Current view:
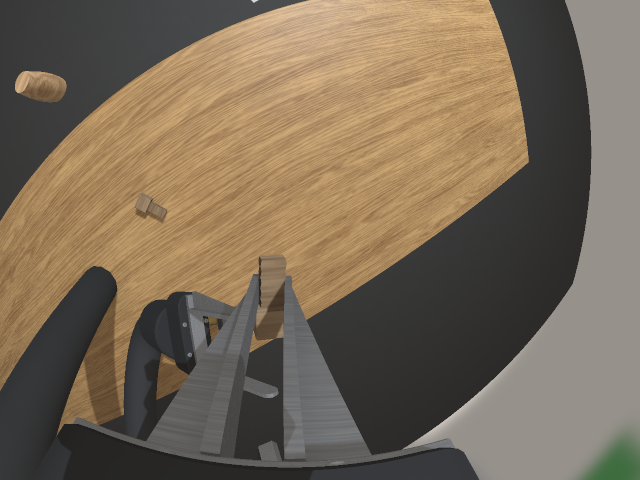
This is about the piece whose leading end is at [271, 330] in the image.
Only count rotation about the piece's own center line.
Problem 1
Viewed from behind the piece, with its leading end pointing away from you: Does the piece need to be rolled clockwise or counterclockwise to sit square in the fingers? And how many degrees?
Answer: 15° clockwise
